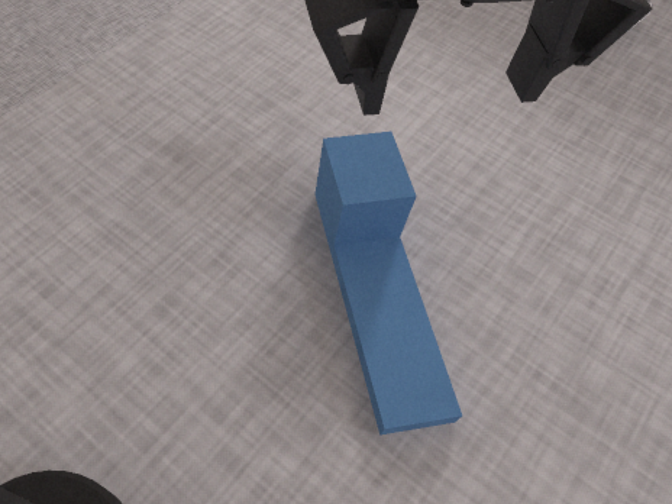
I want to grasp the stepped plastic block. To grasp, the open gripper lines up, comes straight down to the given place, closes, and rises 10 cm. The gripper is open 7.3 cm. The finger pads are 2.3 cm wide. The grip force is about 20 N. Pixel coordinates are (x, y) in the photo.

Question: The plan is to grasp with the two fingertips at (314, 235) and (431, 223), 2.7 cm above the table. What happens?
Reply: It's held firmly, and lifts cleanly.
